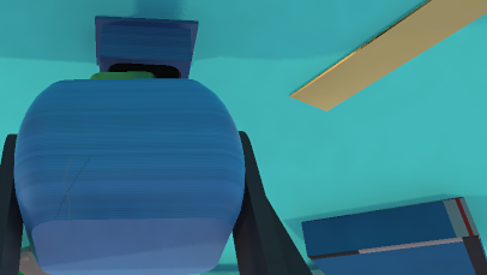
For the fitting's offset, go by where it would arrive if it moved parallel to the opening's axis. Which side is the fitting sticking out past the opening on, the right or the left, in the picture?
left

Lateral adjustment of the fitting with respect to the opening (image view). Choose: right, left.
Right

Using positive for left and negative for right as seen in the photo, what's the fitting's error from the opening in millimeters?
+5 mm

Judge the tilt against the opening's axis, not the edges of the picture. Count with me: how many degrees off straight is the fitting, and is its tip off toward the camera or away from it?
3 degrees, away from the camera.

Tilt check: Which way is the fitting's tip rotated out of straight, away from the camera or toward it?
The tip is rotated 3° away from the camera.

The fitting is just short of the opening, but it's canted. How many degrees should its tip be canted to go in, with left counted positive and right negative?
-5°

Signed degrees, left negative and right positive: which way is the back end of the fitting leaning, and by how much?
+5°

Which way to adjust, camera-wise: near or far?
Far.

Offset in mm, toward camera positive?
3 mm
